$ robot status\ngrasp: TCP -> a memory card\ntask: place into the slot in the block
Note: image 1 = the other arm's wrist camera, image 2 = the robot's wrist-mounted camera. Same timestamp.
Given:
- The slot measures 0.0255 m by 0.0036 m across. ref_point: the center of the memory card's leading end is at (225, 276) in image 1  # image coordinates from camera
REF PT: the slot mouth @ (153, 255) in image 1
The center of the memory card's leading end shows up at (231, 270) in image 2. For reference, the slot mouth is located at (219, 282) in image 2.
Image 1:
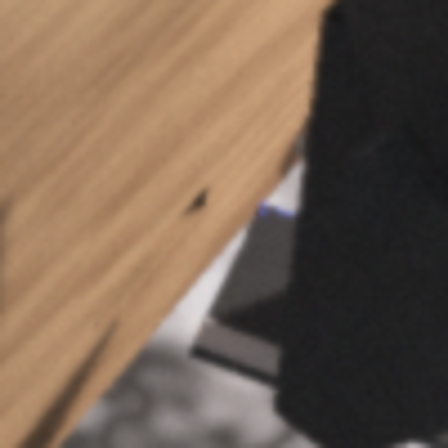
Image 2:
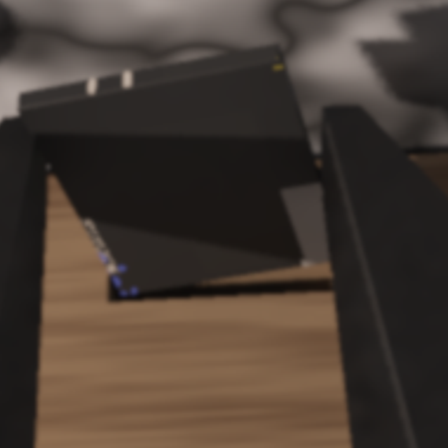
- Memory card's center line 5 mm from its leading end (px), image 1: (268, 292)
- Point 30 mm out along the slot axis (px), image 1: (392, 365)
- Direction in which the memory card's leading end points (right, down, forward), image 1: [-0.91, -0.38, 0.17]
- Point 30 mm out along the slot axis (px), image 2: (199, 137)
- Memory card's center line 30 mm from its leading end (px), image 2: (151, 90)
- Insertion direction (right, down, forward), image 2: [0.09, 0.61, 0.79]
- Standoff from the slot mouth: 10 mm
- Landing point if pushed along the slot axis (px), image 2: (236, 311)
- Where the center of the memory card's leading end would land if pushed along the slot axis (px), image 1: (148, 241)
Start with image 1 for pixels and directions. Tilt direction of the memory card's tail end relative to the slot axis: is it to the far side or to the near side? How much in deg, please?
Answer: Far side, 11°
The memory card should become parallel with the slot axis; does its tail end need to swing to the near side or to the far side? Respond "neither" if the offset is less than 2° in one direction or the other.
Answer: Near side
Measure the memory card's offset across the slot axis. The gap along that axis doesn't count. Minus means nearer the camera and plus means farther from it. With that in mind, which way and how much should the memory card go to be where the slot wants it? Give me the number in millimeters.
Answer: +4 mm
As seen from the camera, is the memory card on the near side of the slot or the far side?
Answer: near
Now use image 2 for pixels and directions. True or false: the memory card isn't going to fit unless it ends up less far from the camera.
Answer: False
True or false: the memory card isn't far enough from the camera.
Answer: True
